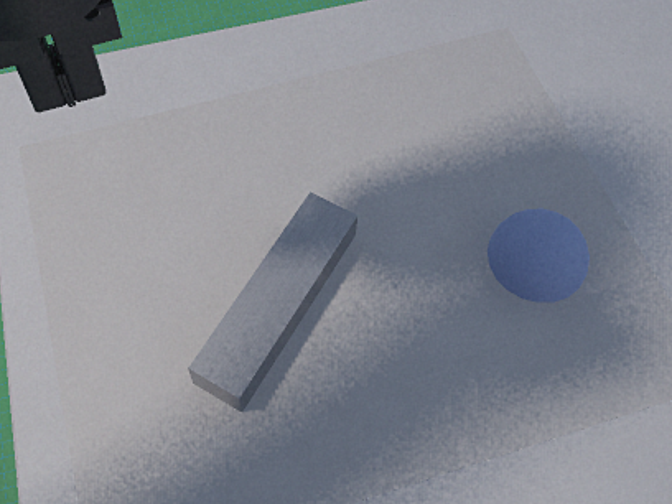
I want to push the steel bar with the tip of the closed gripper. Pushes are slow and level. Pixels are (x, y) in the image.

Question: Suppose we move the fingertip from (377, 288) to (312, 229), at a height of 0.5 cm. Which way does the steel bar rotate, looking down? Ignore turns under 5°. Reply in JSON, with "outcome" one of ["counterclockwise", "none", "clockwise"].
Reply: {"outcome": "counterclockwise"}
